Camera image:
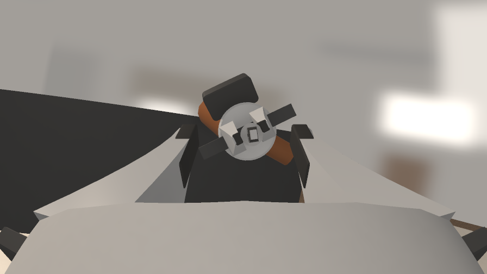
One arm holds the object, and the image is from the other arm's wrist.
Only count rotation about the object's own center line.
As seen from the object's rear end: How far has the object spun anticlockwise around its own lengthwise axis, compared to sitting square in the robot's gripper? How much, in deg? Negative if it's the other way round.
17.5

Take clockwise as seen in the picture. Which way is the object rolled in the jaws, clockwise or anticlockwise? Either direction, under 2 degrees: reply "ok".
Clockwise

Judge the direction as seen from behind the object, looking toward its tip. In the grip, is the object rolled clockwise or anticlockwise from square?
Anticlockwise

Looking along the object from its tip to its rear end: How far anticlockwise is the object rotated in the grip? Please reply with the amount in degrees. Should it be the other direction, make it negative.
-17.5
